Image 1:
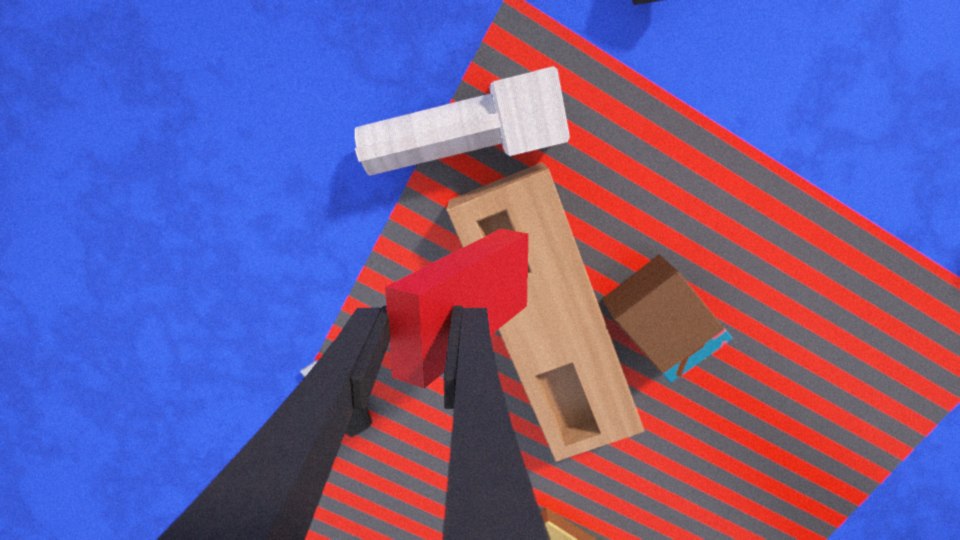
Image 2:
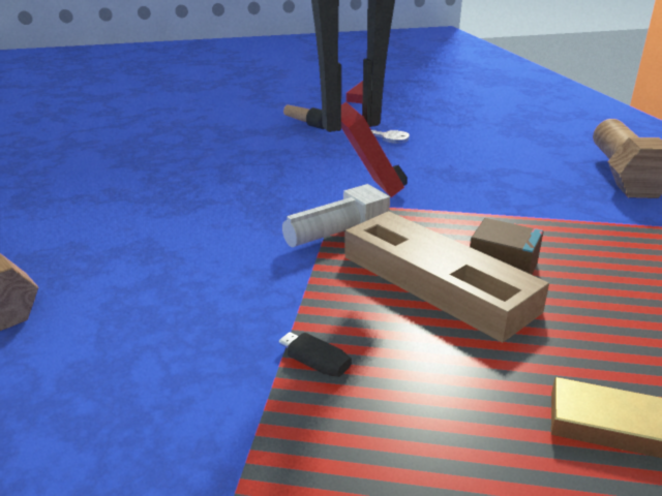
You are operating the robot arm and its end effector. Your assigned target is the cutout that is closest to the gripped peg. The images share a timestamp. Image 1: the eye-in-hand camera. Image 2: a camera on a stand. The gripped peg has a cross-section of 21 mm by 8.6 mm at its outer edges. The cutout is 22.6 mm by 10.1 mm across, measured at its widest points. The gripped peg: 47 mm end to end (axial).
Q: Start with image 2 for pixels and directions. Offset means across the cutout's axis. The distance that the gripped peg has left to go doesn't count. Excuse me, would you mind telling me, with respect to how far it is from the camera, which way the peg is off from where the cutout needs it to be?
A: Too far from the camera
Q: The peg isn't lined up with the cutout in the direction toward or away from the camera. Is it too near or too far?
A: Too far
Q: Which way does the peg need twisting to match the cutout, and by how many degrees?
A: Counterclockwise, 22°
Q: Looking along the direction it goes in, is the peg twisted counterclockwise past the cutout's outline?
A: No.
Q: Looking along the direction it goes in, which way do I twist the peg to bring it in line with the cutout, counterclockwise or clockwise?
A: Twist it 22° counterclockwise.
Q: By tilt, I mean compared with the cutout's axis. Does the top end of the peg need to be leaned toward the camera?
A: No
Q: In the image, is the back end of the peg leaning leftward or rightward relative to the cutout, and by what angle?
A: Leftward, 27°
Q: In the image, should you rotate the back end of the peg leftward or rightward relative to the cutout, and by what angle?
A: Rightward, 27°
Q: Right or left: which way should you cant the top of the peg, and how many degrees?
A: Right, 27 degrees
